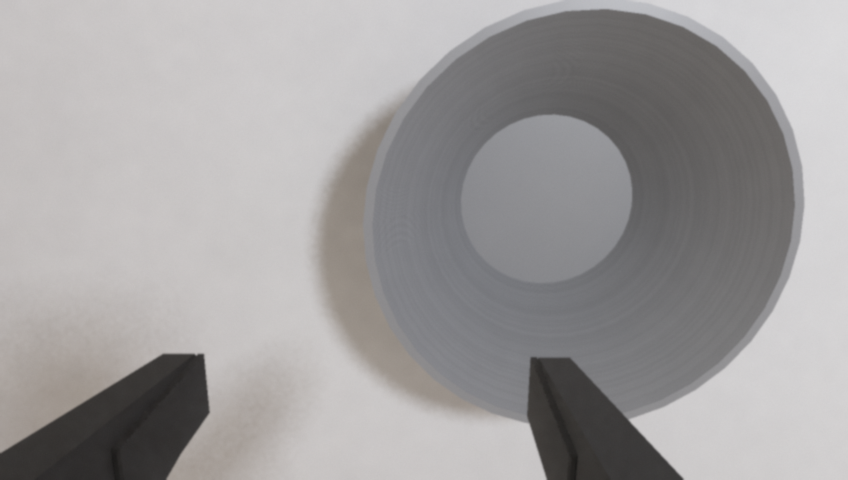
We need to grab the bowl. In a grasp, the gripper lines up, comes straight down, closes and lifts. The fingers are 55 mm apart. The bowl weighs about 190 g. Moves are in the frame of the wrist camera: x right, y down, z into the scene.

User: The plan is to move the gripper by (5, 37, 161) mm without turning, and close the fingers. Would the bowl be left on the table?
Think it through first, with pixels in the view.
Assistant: Open fingertips: (354, 374) and (474, 375)
Their height above the table: 38 mm
Way in: a finger hits the bowl at (483, 399).
Answer: Yes.

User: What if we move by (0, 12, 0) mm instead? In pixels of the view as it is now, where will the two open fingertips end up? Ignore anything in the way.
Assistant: (207, 454) and (528, 458)
